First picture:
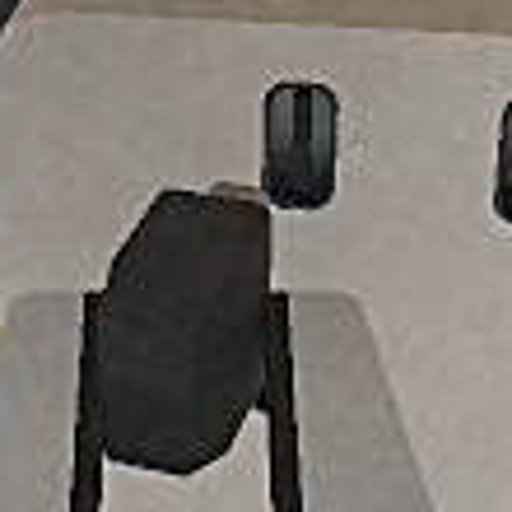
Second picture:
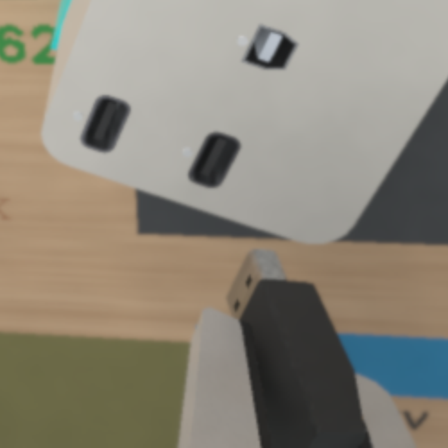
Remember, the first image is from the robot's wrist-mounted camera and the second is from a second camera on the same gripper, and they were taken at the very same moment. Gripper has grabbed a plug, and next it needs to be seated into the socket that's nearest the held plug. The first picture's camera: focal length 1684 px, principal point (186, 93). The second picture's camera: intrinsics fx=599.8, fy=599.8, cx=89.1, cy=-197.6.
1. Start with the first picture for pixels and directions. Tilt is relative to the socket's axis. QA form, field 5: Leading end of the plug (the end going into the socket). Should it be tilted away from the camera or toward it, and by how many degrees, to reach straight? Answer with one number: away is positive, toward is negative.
4.8°

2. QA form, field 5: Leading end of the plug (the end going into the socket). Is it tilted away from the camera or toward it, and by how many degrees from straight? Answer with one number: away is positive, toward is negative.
-4.8°

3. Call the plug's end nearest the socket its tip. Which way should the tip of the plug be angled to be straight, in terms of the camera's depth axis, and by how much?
Away from the camera, 4.8°

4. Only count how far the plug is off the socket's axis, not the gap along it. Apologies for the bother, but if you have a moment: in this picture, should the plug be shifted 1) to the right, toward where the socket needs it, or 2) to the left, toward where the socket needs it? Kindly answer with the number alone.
1

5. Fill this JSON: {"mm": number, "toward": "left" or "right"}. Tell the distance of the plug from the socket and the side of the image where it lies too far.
{"mm": 4.1, "toward": "left"}

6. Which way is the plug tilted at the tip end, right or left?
Right
